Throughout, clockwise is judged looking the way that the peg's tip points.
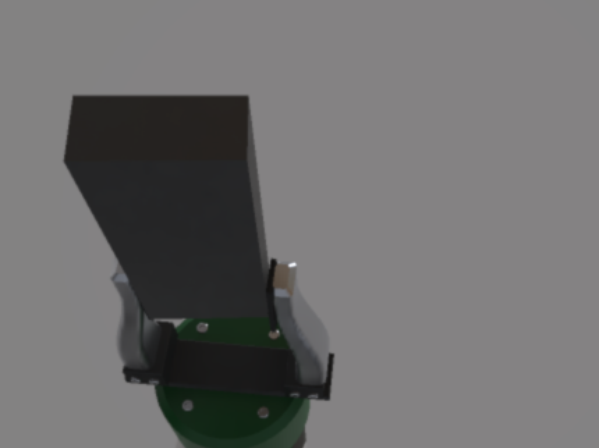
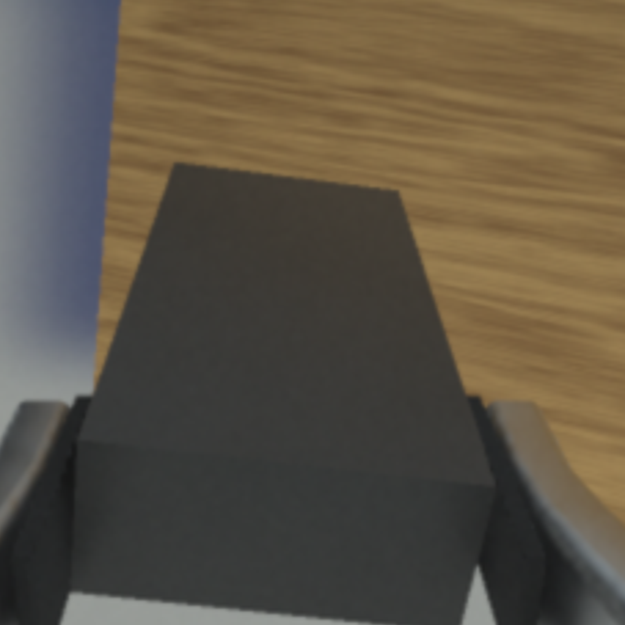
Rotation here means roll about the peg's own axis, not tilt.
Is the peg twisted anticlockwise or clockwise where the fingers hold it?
Clockwise
